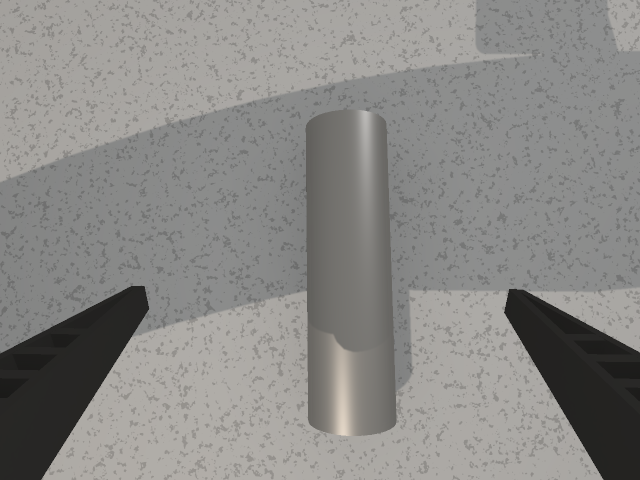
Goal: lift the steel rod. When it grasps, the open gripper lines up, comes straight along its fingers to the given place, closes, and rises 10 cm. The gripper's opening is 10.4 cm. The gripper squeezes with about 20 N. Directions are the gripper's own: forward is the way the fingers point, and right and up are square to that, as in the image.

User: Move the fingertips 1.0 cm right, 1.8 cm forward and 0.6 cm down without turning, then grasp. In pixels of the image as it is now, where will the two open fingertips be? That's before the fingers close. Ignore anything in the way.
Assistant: (202, 285) and (510, 288)

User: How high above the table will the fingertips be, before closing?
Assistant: 2.8 cm

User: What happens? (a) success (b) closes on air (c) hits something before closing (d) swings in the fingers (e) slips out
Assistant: e

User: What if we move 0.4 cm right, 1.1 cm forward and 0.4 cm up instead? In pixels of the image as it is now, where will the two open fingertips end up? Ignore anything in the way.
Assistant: (173, 268) and (508, 270)
